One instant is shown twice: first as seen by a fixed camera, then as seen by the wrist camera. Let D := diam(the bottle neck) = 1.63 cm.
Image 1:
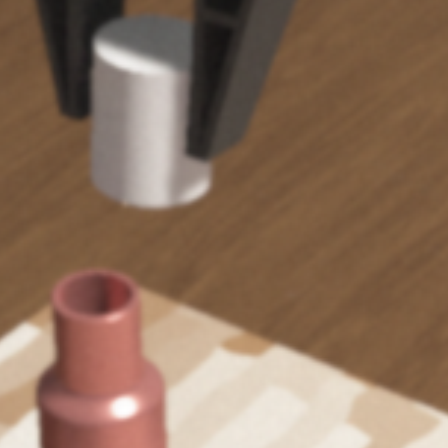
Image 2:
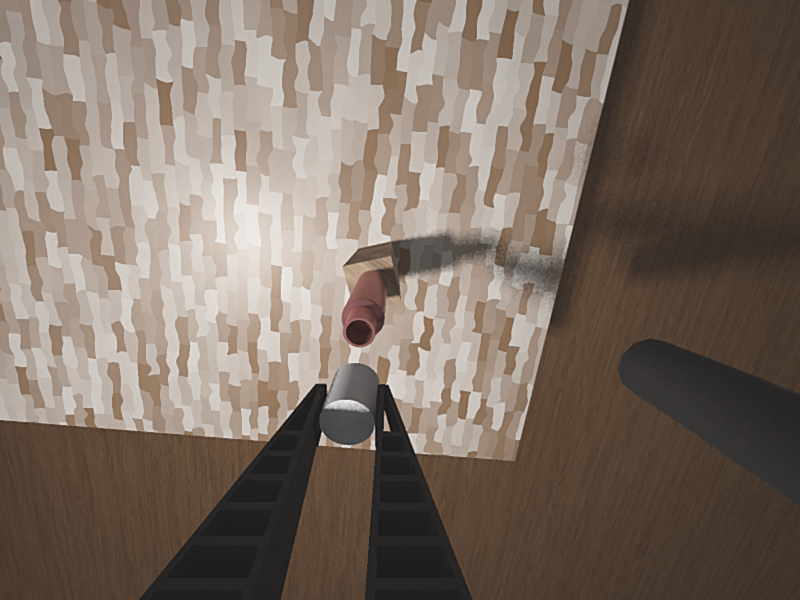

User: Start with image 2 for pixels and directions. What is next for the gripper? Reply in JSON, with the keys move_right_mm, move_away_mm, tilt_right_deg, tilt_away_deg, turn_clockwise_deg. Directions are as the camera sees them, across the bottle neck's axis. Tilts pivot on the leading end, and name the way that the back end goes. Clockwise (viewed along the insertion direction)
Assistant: {"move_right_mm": -4.4, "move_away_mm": -19.1, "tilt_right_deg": 1, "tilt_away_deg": -4, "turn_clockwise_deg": 0}
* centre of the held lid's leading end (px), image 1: x=150, y=177
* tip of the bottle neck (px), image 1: x=95, y=294
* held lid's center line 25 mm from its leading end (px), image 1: x=155, y=56
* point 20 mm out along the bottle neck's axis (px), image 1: x=90, y=202
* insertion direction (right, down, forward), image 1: [-0.04, 0.79, 0.61]
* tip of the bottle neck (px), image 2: x=359, y=332
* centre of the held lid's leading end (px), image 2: x=356, y=382
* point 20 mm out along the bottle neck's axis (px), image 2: x=354, y=349
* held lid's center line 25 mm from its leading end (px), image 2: x=347, y=418
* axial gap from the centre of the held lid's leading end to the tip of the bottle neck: 14 mm
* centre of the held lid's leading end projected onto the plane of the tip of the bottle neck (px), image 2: x=359, y=368
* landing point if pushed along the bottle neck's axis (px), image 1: x=153, y=242

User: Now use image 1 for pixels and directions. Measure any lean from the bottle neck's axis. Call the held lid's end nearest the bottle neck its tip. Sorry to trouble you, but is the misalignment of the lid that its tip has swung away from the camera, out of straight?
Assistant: No

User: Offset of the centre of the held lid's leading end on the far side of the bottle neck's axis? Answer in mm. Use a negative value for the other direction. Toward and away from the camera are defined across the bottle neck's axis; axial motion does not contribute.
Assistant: +16

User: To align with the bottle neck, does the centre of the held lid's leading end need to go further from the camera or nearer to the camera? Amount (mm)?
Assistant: nearer, 16 mm
